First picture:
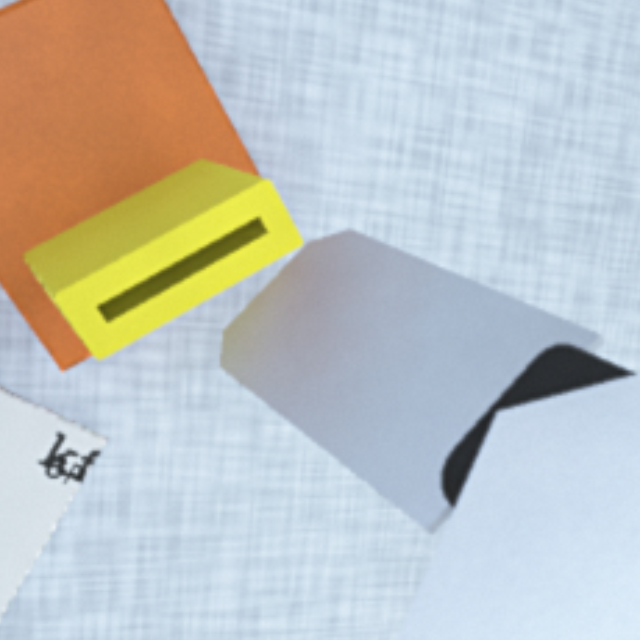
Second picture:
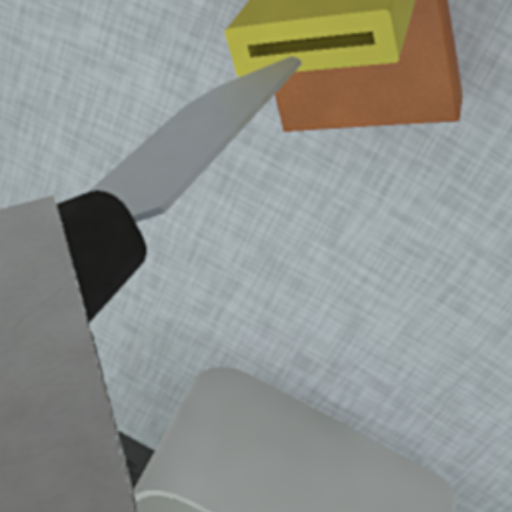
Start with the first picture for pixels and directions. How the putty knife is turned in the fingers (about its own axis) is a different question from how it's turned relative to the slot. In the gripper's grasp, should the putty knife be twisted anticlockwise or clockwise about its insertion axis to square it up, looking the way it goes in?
Clockwise
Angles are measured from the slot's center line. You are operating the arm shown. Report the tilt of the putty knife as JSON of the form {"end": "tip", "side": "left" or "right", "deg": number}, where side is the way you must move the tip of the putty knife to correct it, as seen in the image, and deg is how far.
{"end": "tip", "side": "right", "deg": 5}
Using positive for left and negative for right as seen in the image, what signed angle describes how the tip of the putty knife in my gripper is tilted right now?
5°
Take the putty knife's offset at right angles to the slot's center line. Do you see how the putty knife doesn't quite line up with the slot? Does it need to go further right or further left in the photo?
It needs to go further left.
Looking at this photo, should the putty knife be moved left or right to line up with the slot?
It should be moved left.
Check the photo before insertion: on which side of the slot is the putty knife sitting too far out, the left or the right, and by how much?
The right, 7.2 mm
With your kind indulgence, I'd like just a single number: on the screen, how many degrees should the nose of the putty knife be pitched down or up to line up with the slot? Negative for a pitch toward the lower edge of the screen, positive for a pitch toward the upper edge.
-3°
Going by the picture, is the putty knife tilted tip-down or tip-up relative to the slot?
tip-up
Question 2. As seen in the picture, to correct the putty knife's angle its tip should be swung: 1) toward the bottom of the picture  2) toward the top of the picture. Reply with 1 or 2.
1
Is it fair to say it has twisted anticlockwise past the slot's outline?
Yes
